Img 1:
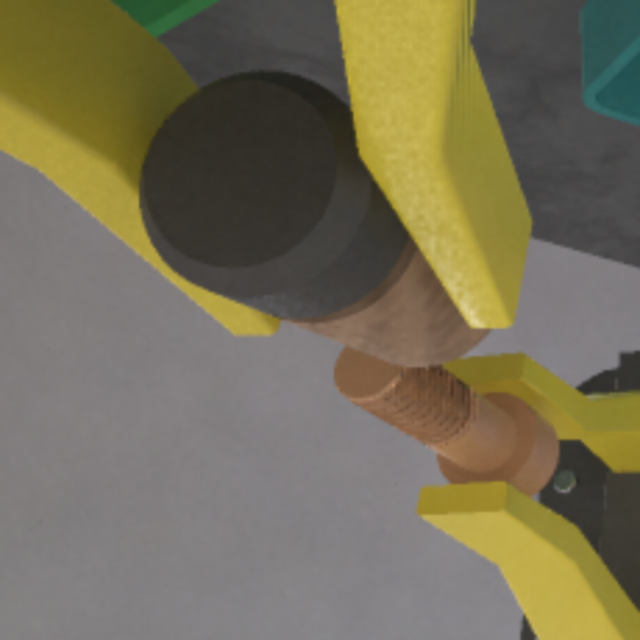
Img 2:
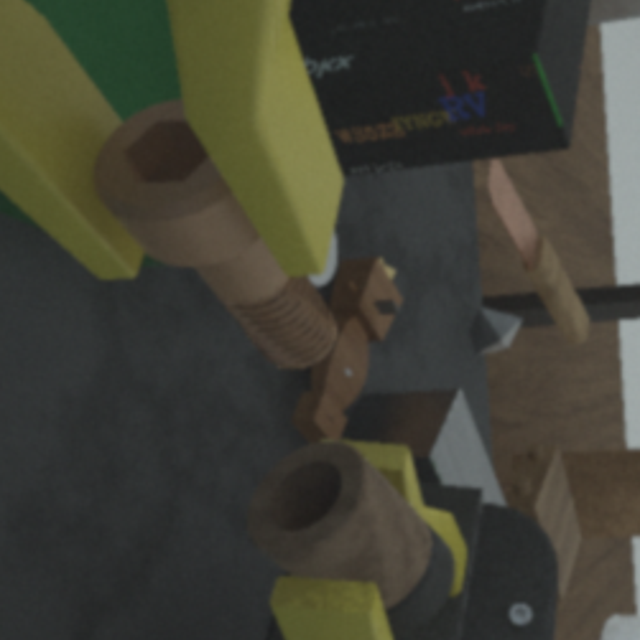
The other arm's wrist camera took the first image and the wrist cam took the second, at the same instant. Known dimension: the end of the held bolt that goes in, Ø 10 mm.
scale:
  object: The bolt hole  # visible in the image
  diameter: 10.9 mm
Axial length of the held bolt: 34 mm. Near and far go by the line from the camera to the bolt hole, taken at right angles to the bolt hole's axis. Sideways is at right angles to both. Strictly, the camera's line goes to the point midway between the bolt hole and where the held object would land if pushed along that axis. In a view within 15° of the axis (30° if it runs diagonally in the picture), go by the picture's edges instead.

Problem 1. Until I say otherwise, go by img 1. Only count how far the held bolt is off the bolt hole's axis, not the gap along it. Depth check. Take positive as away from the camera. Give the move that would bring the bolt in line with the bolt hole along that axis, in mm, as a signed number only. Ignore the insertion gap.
-10.3

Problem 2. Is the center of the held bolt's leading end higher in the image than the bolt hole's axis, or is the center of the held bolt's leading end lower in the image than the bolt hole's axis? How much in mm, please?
Lower, 10.7 mm

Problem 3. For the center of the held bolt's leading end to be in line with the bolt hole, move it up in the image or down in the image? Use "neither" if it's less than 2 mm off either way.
Up

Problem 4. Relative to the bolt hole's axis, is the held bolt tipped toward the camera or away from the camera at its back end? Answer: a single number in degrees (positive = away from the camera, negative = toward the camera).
-15

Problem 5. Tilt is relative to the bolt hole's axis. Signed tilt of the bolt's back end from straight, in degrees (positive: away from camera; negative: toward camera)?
-15°

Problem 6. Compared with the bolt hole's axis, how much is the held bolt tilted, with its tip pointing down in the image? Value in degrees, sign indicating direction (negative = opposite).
-9

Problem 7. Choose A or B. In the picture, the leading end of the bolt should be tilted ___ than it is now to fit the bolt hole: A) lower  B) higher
A
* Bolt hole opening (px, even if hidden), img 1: (425, 283)
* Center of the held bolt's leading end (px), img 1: (368, 363)
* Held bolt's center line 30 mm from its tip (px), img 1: (500, 450)
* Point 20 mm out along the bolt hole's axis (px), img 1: (500, 328)
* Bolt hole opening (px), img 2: (305, 495)
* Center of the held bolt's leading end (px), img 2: (299, 337)
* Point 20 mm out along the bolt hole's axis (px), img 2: (209, 410)
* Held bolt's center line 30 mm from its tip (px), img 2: (190, 179)
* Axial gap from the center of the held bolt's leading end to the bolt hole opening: 15.4 mm
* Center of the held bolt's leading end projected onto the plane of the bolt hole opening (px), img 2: (360, 405)
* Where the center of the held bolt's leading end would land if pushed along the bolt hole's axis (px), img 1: (290, 333)

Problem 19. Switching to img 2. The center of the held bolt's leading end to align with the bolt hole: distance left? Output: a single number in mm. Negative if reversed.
13.6

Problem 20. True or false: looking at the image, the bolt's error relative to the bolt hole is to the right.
True
